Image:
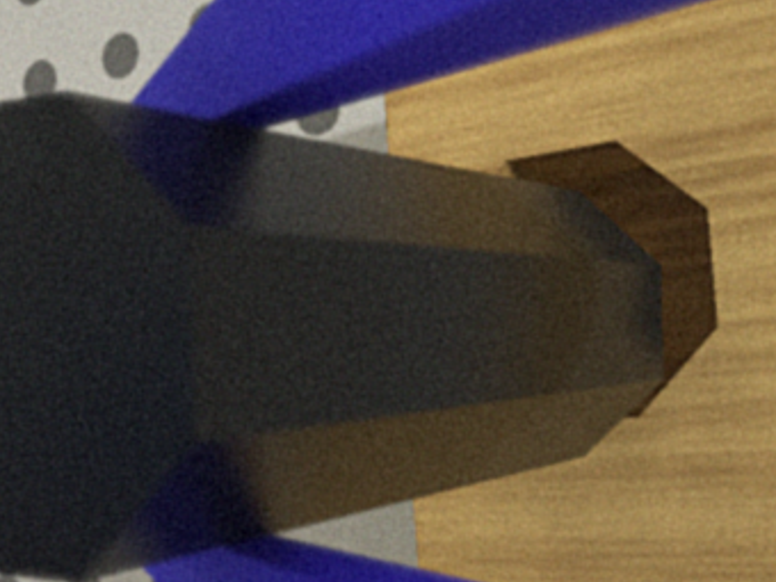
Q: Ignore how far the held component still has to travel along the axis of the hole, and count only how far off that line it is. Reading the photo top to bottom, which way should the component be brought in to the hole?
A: Toward the top
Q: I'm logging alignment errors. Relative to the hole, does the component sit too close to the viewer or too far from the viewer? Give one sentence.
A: It sits too far from the viewer.
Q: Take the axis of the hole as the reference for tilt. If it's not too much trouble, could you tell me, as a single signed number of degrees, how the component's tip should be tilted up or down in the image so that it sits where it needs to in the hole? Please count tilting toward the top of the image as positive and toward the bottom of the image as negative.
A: -3°
